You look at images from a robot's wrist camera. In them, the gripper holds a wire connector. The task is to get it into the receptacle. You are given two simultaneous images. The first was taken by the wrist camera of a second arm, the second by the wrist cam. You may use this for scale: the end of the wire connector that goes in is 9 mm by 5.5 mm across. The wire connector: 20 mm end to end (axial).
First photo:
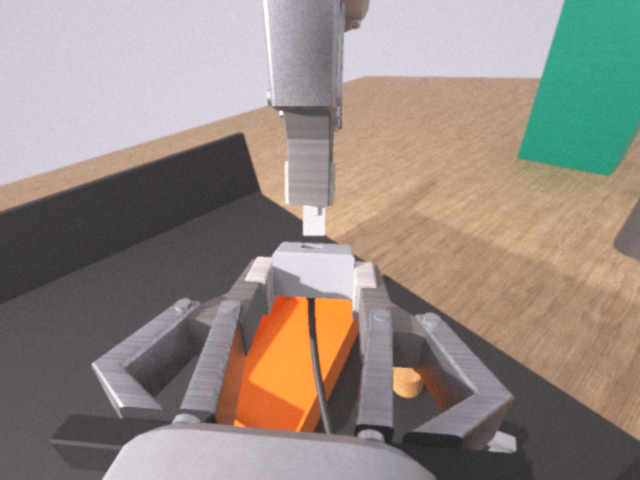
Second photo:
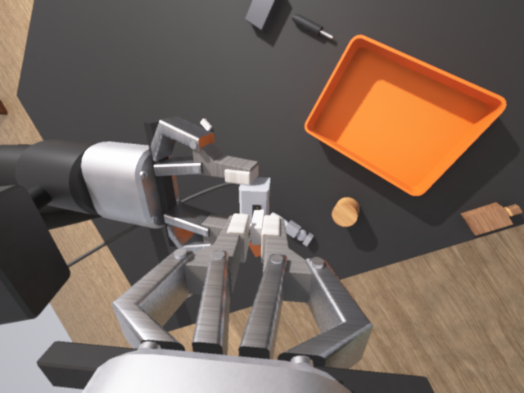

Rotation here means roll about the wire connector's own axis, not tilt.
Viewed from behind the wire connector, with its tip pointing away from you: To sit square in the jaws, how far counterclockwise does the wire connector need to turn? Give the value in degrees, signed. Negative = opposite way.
-6
